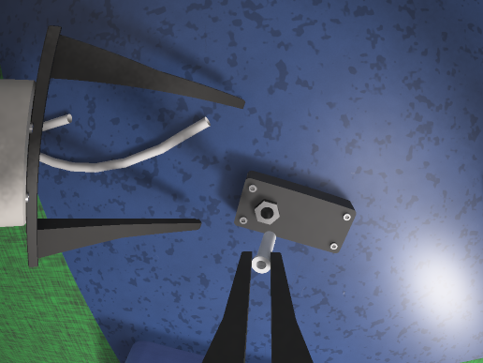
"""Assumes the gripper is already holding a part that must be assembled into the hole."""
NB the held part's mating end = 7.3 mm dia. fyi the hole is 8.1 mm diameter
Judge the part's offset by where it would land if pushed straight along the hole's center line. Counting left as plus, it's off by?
-2.5 mm
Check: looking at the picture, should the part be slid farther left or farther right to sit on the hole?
Farther left
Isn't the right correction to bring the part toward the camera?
Yes
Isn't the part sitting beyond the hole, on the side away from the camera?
Yes
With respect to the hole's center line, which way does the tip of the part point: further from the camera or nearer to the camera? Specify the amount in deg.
Nearer, 1°
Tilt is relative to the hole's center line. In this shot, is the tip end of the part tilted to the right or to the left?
It's tilted to the right.
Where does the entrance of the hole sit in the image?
[267, 213]
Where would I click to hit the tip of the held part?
[269, 236]
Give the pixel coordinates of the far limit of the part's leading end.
[269, 242]
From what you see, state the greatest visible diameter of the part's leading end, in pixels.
13 px
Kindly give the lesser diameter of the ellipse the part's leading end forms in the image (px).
11 px
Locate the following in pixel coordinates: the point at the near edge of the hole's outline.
[267, 207]
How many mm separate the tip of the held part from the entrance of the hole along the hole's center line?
17.6 mm
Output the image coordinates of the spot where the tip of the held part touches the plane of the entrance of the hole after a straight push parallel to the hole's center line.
[270, 223]
